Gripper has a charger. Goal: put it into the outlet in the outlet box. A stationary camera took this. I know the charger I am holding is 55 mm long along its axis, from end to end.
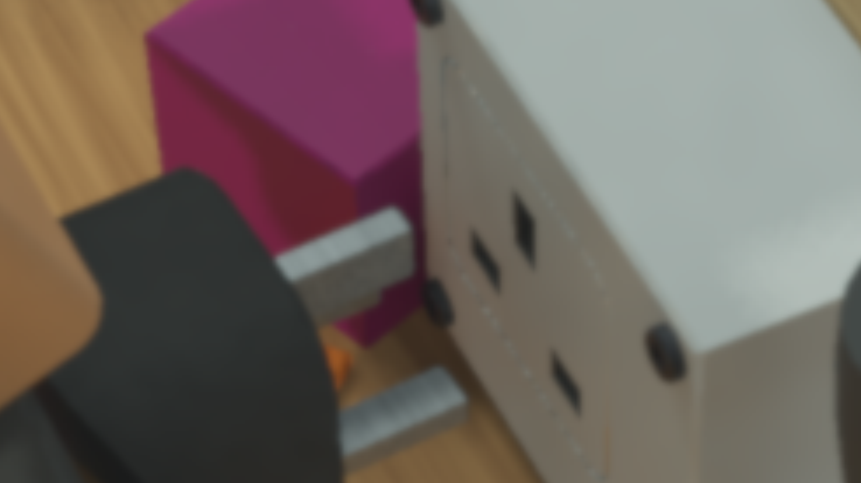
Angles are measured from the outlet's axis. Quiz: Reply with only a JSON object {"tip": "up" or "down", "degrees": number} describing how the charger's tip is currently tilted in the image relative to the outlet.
{"tip": "up", "degrees": 3}

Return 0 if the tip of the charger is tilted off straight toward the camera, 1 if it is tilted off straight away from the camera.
1

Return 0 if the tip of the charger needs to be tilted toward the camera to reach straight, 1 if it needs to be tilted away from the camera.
0

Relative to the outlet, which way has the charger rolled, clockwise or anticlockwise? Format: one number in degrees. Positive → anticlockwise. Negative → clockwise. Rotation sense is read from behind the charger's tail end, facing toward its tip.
1

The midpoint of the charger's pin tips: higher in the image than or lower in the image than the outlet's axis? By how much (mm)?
Higher, 3.8 mm
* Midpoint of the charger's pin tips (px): [409, 281]
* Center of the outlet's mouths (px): [524, 271]
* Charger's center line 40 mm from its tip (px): [108, 413]
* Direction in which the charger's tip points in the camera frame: [0.85, -0.40, 0.35]
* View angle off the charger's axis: 73°
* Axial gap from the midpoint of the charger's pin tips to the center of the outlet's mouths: 13.3 mm
